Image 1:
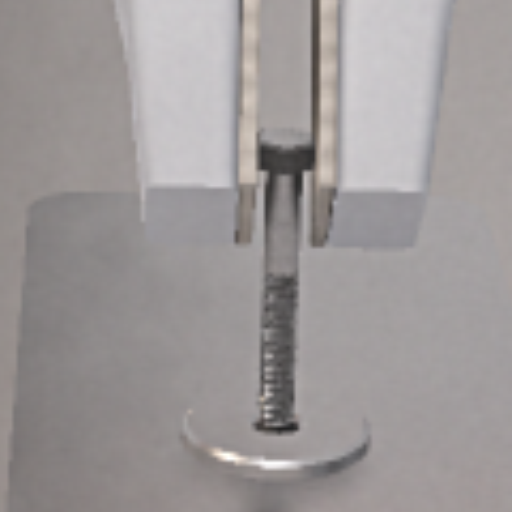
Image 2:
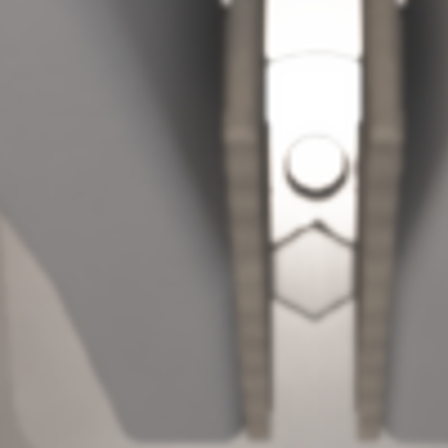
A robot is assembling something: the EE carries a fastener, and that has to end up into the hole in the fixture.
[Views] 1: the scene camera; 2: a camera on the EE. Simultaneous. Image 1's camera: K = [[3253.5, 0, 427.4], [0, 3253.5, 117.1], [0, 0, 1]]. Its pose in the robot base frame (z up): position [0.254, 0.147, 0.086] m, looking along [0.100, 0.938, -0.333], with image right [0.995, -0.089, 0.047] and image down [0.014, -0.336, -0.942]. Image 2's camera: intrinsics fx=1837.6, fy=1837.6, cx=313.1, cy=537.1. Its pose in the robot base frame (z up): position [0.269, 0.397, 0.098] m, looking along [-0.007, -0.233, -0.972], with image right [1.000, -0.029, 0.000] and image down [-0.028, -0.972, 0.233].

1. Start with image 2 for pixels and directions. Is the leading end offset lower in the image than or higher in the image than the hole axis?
Lower
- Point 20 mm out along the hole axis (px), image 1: (284, 196)
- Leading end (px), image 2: (313, 238)
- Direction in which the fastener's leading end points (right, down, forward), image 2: [0.00, -0.23, 0.97]
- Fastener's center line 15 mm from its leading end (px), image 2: (313, 257)
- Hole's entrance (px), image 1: (276, 421)
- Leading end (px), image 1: (275, 418)

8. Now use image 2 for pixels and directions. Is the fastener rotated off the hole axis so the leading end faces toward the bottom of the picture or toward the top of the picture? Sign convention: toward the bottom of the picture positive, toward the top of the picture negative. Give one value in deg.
0
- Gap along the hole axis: 2.4 mm
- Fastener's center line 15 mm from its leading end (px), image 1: (281, 246)
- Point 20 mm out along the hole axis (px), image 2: (316, 180)
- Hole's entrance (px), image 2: (316, 167)
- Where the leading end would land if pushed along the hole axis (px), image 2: (313, 236)
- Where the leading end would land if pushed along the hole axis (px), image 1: (274, 445)
